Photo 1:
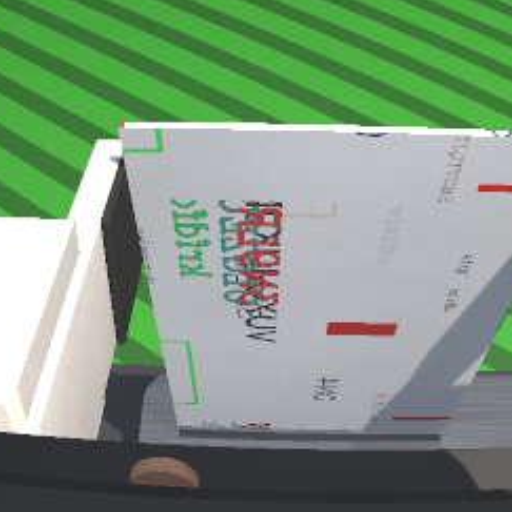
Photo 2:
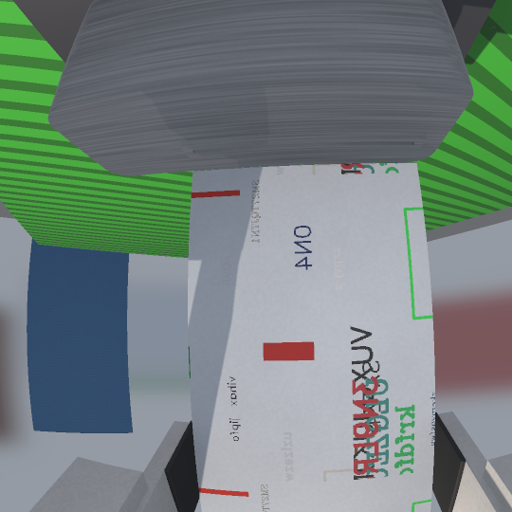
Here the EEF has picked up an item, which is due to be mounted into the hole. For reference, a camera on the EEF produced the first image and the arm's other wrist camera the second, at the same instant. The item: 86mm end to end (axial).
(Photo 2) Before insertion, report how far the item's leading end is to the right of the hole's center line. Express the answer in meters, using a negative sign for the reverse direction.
0.0001
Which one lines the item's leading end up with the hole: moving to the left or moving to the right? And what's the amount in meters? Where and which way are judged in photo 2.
0.0001 m left
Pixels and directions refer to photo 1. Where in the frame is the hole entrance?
(311, 437)
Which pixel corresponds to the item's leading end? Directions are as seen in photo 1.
(312, 428)
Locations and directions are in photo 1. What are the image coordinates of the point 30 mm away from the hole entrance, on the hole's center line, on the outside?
(322, 374)
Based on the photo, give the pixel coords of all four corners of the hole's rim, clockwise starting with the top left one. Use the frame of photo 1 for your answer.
(181, 429), (437, 433), (438, 441), (181, 436)
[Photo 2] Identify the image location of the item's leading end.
(304, 165)
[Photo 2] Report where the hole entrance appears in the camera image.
(303, 145)
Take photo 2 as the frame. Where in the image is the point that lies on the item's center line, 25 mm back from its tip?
(308, 272)
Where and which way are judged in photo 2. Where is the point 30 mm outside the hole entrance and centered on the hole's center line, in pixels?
(308, 270)
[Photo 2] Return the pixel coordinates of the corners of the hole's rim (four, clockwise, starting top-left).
(194, 150), (412, 141), (410, 145), (196, 153)
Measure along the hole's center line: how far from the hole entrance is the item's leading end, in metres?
0.0054 m
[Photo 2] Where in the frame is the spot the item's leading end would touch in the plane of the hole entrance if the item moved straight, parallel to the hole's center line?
(304, 144)
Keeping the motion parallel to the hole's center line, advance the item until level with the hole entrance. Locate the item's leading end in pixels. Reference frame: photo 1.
(310, 437)
